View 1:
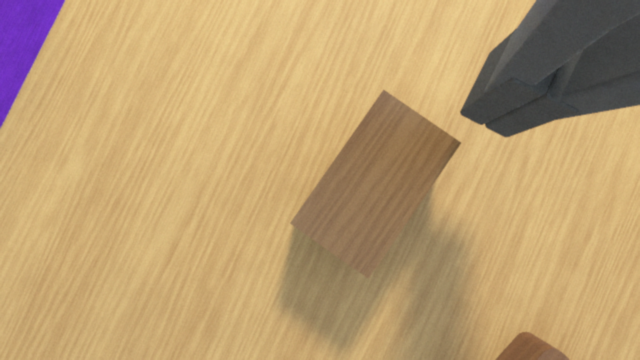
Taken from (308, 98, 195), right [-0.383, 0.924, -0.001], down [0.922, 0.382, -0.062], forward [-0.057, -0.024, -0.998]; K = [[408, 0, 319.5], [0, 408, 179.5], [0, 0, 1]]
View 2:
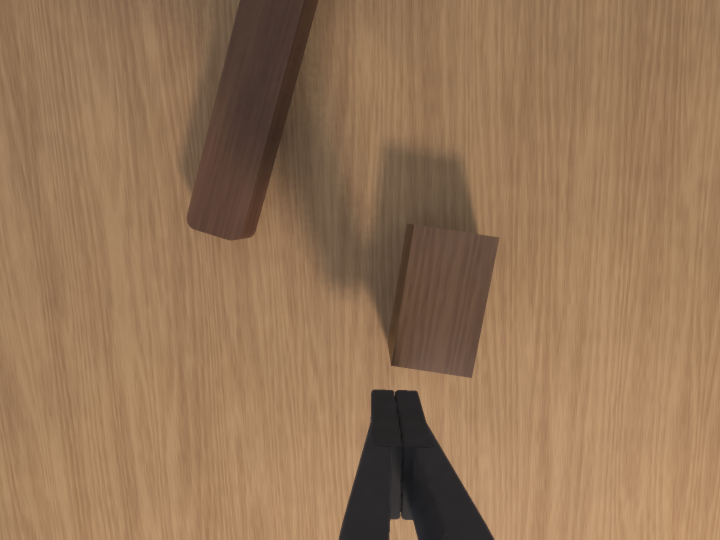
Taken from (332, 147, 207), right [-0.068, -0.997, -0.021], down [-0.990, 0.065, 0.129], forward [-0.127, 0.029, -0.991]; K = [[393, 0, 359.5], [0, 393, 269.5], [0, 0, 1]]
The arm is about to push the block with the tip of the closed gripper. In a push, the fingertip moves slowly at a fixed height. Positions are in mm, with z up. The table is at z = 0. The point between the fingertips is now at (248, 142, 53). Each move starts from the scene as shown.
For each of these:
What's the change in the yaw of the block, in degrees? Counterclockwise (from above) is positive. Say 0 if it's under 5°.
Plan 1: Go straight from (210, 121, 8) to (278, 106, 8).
16
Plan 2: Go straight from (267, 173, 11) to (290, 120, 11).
8
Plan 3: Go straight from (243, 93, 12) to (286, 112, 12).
-22
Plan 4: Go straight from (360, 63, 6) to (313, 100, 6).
0
